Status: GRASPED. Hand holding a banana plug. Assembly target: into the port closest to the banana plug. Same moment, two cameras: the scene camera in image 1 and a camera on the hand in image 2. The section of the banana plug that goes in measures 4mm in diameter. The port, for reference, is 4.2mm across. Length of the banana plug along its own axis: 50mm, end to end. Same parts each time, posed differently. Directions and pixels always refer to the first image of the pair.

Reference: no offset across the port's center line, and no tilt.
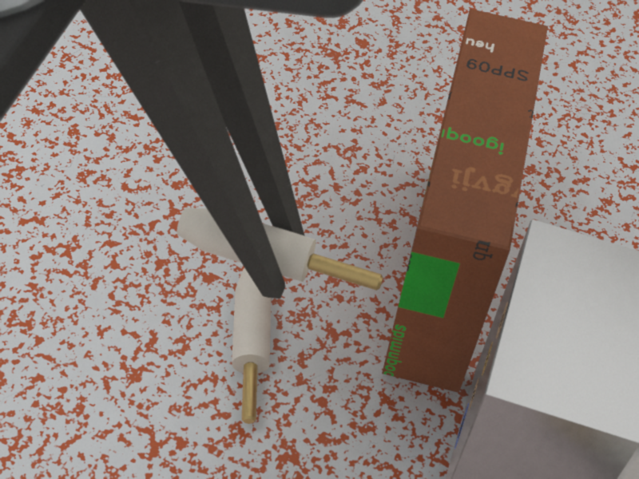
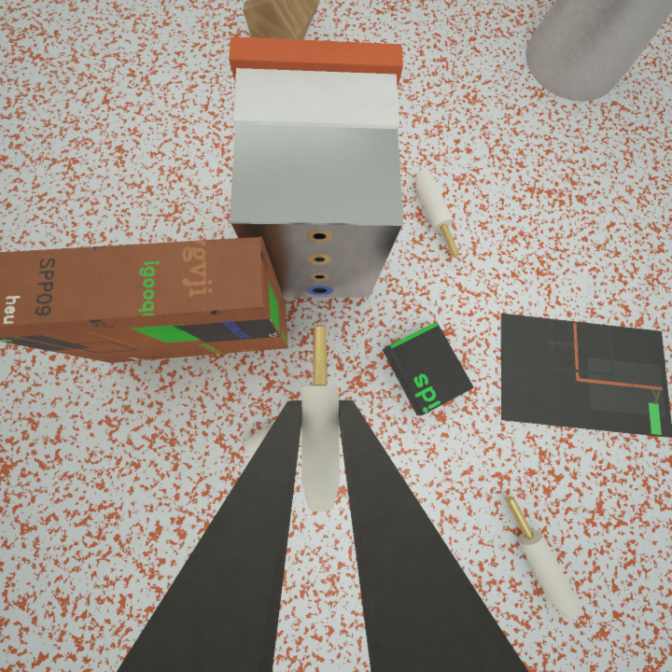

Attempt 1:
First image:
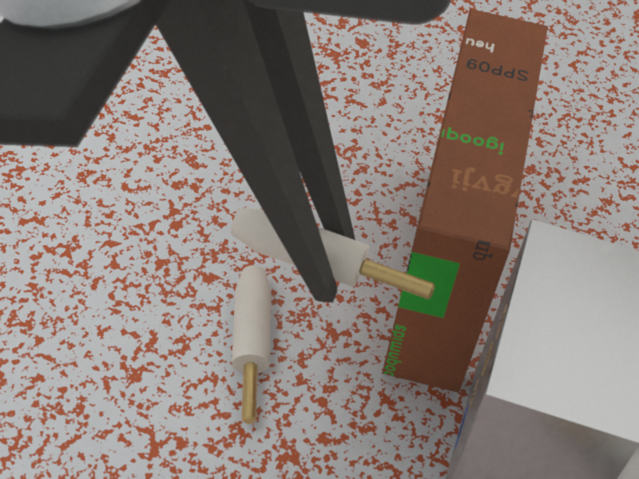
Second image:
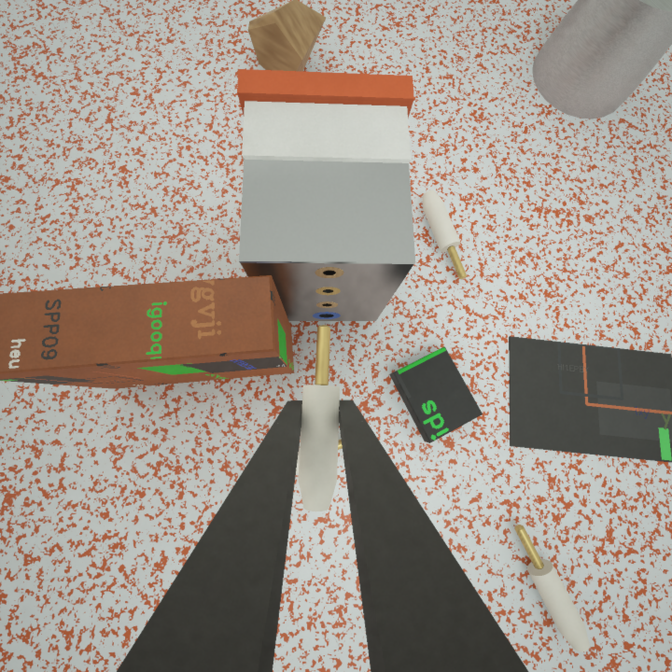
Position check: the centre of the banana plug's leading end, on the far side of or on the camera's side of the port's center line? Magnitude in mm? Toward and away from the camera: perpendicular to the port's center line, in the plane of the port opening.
0.9 mm to the far side
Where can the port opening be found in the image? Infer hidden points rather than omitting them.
(502, 320)
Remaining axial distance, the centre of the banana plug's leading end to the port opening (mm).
17.2 mm
